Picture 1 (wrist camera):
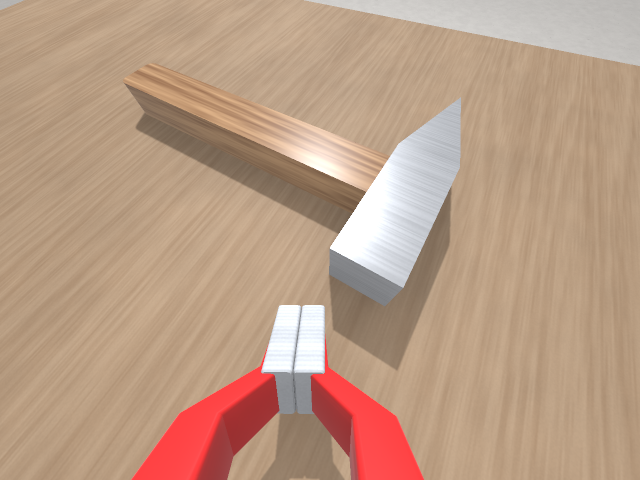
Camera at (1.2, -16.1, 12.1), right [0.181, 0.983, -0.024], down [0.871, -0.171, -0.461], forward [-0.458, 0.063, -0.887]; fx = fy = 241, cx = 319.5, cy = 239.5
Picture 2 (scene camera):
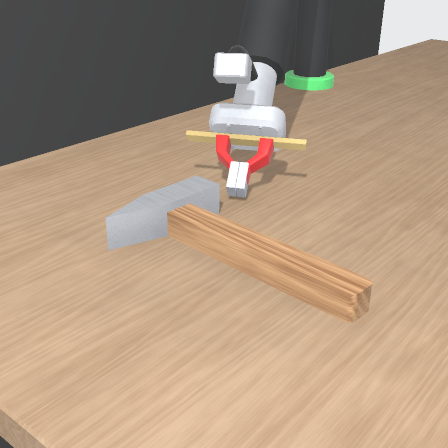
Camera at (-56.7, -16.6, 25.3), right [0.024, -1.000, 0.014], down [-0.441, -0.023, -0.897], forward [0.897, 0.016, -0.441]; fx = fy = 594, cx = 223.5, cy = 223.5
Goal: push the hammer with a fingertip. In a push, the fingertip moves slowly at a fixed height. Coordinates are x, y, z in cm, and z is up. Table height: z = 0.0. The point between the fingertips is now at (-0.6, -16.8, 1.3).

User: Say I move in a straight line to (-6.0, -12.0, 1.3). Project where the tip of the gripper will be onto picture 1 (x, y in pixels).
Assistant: (375, 204)

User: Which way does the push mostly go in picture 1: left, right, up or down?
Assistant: up

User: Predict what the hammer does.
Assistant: It slides along with almost no turn.
